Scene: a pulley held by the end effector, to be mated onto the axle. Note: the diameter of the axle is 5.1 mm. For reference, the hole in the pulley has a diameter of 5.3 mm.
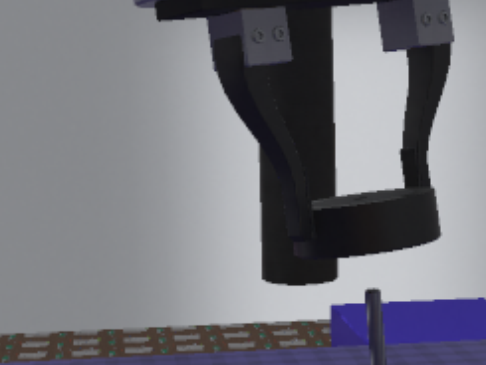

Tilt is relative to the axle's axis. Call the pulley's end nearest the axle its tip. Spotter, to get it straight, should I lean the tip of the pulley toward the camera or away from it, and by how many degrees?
Away from the camera, 4°

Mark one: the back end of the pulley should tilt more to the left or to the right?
right
